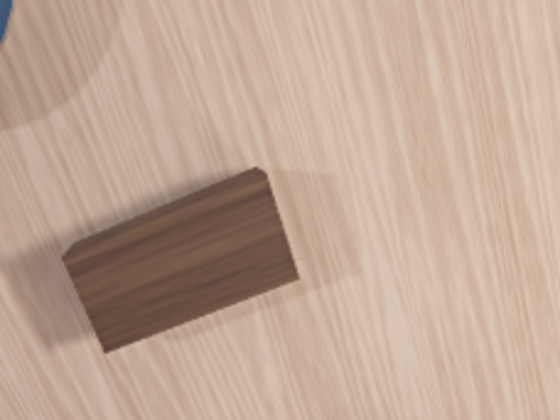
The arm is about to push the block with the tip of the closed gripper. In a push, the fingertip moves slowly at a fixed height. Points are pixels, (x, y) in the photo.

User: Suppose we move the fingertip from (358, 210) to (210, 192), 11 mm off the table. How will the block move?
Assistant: It slides, and turns counterclockwise by about 20° (seen from above).
